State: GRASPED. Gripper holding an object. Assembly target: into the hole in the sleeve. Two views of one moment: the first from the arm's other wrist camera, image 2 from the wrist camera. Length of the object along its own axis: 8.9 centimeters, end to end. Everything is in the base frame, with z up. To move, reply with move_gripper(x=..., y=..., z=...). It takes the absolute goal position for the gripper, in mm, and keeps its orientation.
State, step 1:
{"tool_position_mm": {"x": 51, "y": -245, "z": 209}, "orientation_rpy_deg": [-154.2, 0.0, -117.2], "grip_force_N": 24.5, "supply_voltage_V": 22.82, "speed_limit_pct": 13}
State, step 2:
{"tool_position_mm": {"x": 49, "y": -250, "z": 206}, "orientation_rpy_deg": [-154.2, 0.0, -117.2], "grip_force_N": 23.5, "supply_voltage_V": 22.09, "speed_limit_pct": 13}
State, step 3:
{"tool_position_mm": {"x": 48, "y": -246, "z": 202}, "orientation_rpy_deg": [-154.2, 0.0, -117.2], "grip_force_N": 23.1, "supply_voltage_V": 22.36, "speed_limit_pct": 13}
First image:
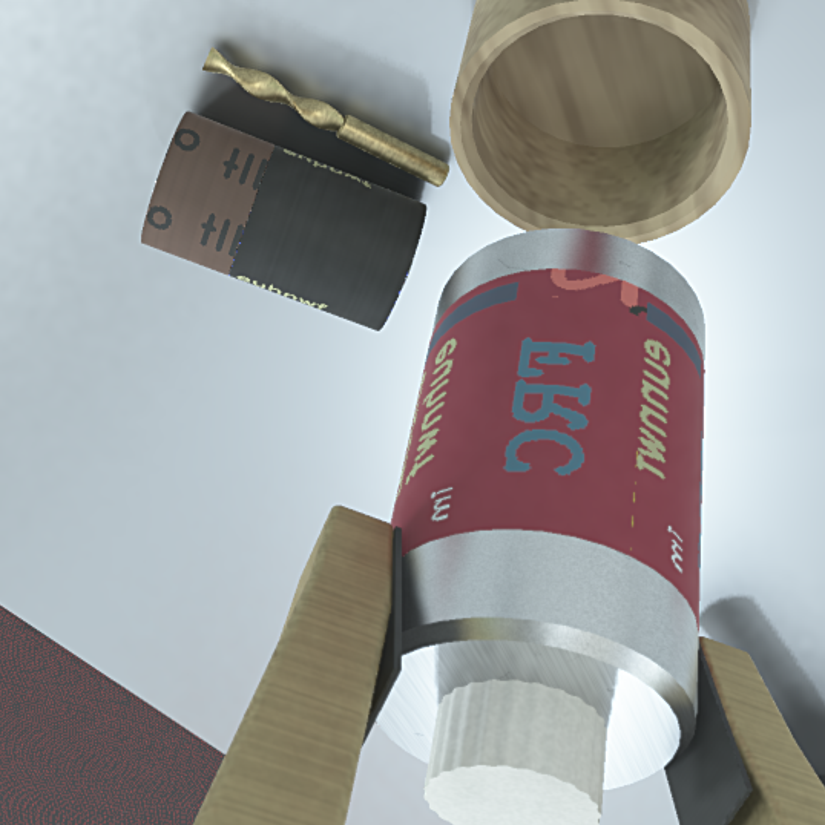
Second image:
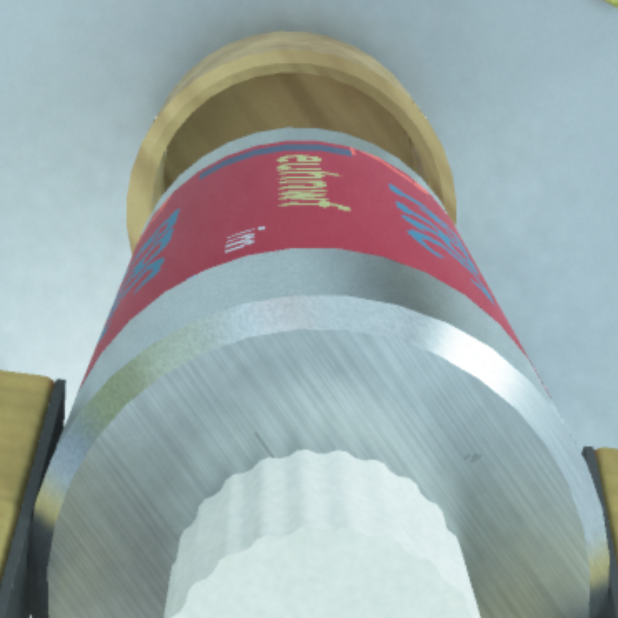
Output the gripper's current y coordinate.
-246 mm
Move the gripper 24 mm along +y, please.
move_gripper(x=48, y=-222, z=202)
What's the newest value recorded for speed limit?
13%
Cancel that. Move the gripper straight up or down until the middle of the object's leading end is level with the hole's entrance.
move_gripper(x=48, y=-246, z=151)
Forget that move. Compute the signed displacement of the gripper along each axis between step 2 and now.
{"x": -1, "y": 4, "z": -4}
